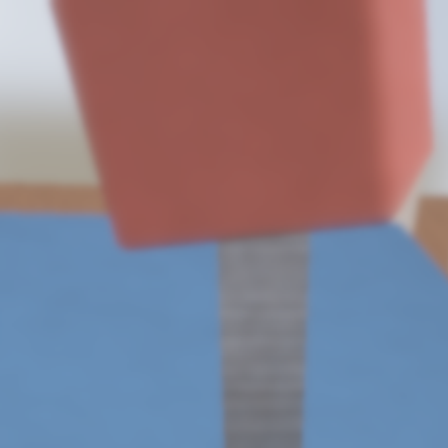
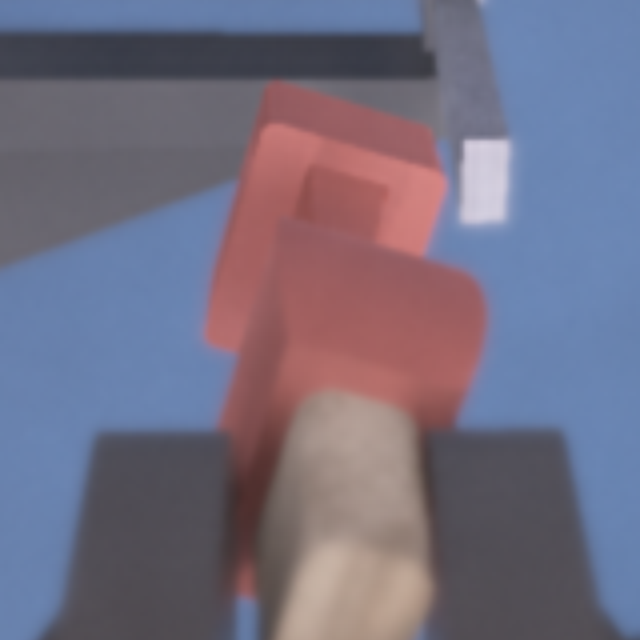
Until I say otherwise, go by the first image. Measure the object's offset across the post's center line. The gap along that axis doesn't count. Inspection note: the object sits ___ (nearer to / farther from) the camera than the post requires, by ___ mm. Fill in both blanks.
Nearer to, 9.8 mm
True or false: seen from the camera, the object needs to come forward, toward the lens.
False
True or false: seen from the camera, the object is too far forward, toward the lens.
True
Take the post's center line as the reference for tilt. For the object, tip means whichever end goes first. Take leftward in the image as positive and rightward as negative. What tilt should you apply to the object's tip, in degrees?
11°
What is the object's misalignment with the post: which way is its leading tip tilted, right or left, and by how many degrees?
Right, 11 degrees
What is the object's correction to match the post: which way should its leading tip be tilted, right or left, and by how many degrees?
Left, 11 degrees
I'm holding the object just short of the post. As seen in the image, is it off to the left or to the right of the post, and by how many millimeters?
To the right, 0.8 mm
